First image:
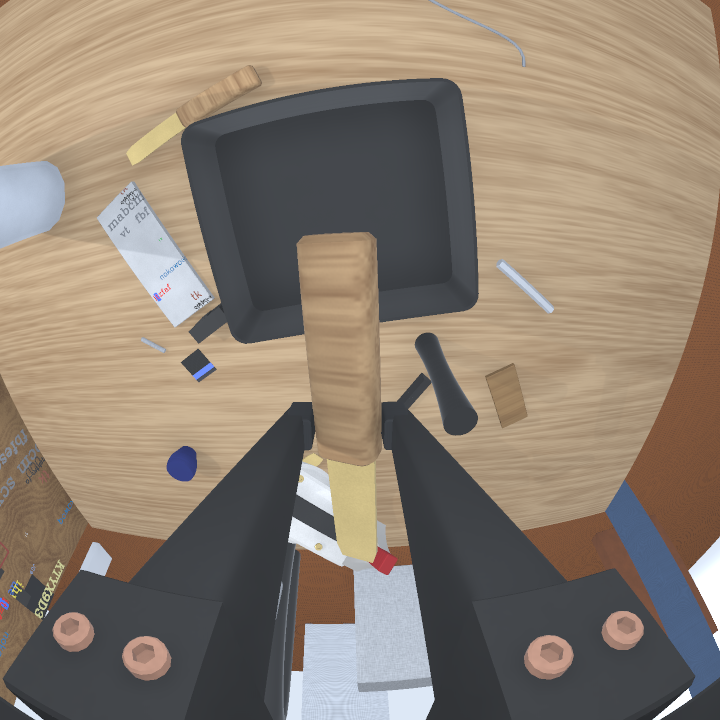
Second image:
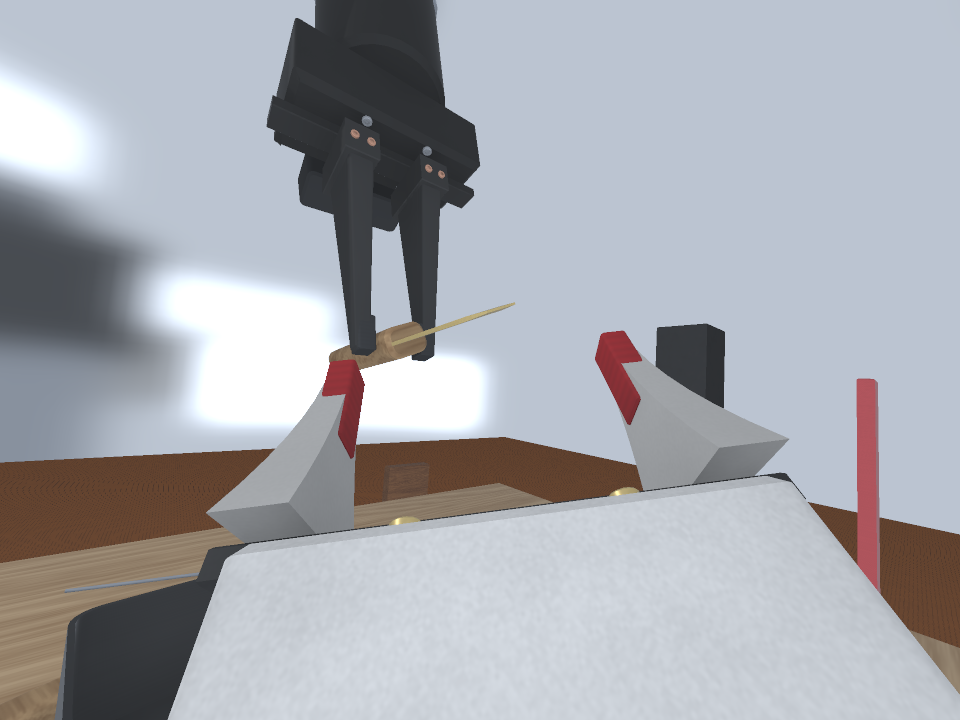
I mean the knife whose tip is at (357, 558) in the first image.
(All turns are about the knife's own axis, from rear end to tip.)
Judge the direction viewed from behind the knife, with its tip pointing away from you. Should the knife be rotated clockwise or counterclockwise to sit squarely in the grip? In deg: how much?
Counterclockwise, 23°
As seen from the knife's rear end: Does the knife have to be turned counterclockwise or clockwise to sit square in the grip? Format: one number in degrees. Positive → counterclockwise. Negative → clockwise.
23
